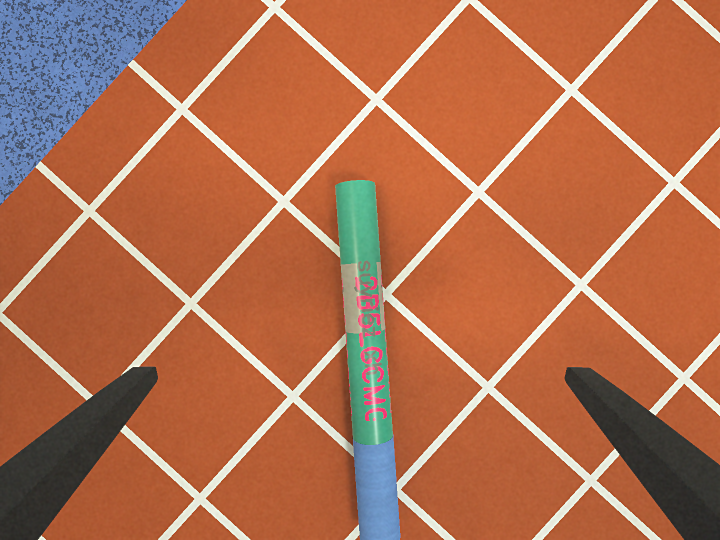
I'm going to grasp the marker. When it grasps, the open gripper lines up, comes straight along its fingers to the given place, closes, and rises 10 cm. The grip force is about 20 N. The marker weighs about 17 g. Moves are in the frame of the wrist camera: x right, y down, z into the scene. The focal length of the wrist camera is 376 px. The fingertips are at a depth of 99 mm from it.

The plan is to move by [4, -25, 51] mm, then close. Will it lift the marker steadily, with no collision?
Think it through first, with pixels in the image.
Open fingertips: [234, 274] and [505, 274]
Their height above the table: 8 mm
Way in: clear.
The fingers overlap it by 10 mm from their tips.
Width at the pads: 15 mm
Once gripped, the pads press on it head-on.
Weight: about 17 g
Center of mass: [367, 361]
The pads can hold that.
Answer: Yes

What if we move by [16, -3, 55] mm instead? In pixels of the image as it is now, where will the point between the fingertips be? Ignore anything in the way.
[399, 328]

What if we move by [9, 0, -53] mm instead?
[435, 491]

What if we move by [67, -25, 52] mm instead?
[526, 275]

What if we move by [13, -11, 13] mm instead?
[403, 323]

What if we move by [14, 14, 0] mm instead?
[413, 425]

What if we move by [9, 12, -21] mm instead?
[403, 457]

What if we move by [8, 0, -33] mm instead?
[409, 424]

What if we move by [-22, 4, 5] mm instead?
[280, 382]
